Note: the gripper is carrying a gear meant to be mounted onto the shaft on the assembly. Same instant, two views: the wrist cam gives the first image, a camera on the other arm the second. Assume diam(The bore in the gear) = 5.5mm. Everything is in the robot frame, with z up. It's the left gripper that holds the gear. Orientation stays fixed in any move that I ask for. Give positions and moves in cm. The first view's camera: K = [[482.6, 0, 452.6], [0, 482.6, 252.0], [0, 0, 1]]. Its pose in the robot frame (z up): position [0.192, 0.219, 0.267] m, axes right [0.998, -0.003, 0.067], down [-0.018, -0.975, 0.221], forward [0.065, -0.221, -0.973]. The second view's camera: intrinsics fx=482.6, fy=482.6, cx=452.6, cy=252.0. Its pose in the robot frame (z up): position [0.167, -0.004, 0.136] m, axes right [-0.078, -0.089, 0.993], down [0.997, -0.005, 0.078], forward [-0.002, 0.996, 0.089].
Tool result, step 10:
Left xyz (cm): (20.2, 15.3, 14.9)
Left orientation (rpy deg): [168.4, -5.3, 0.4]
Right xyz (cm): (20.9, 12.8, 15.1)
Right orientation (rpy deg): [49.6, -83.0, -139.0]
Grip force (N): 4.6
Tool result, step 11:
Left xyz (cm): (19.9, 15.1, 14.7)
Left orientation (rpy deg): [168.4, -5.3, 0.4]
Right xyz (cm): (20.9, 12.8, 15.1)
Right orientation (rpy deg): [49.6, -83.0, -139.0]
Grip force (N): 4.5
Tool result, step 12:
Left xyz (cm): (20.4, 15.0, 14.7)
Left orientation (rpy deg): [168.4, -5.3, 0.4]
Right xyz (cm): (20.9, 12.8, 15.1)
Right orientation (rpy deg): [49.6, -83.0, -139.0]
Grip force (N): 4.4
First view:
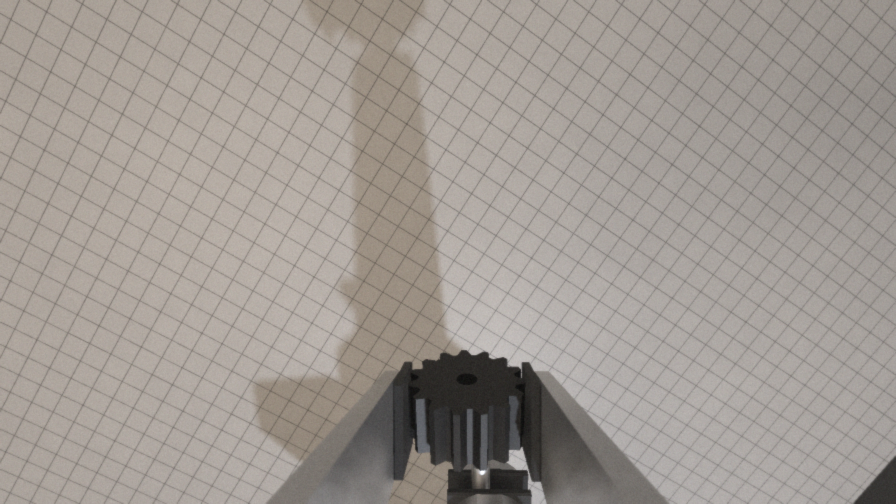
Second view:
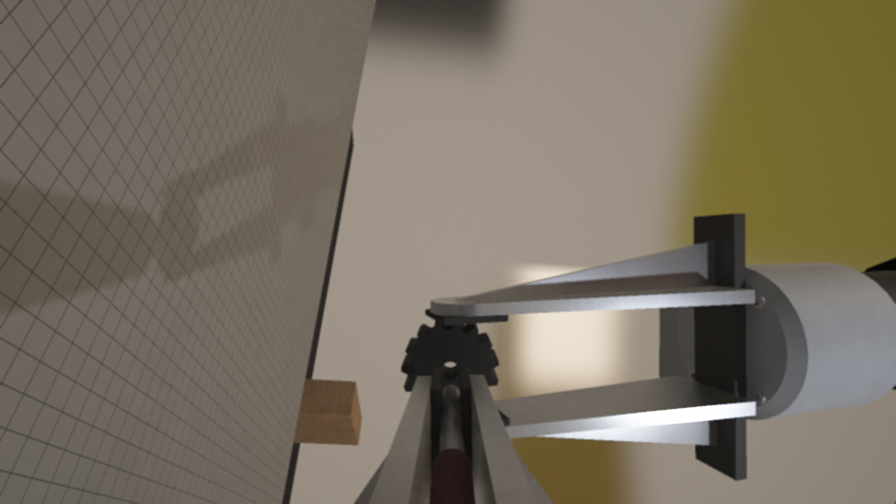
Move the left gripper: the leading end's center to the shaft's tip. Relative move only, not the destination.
(0.4, -1.1, 0.0)
